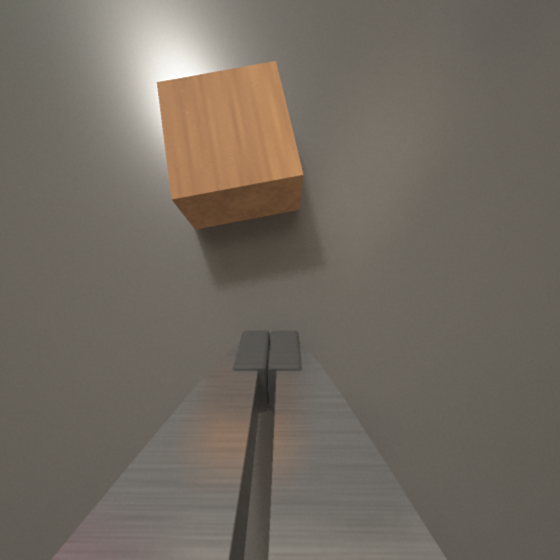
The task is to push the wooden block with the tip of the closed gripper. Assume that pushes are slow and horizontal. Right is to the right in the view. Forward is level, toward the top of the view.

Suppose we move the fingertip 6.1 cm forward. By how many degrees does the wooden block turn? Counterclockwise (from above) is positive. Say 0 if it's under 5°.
17

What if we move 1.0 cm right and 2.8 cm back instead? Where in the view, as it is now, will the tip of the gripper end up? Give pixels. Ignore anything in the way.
(306, 455)

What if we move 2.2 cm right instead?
(346, 350)

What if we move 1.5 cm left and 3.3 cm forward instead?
(224, 246)
